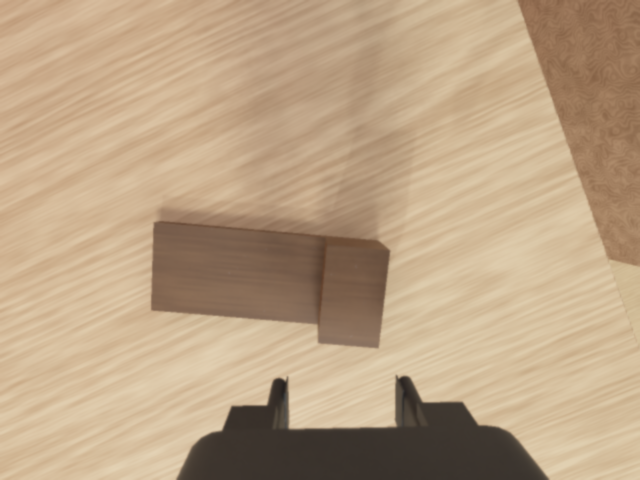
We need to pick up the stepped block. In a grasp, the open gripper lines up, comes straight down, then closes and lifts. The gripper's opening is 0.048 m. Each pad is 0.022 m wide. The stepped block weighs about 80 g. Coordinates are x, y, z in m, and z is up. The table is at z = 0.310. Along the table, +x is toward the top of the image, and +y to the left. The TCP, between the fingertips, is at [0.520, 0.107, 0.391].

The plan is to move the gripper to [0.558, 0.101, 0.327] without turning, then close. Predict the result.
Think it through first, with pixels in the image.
Open fingertips: [305, 282] and [384, 281]
Their height above the table: 0.017 m
Way in: clear.
The fingers overlap it by 0.022 m from their tips.
Width at the pads: 0.036 m
Once gripped, the pads press on it head-on.
Weight: about 80 g
Center of mass: [300, 281], 0.031 m horizontally from the middle of where it's gripped
The pads can hold that.
Answer: It's held firmly, and lifts cleanly.
